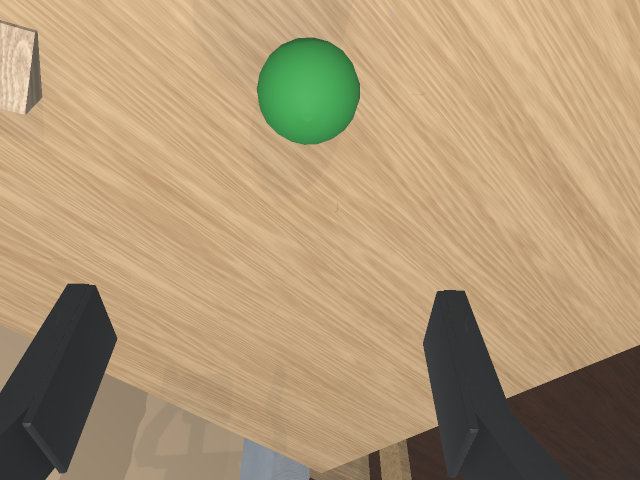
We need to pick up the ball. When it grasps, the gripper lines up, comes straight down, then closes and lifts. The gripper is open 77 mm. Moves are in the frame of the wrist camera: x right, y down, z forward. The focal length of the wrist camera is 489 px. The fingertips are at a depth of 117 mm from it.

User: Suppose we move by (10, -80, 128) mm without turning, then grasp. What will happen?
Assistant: It's held firmly, and lifts cleanly.
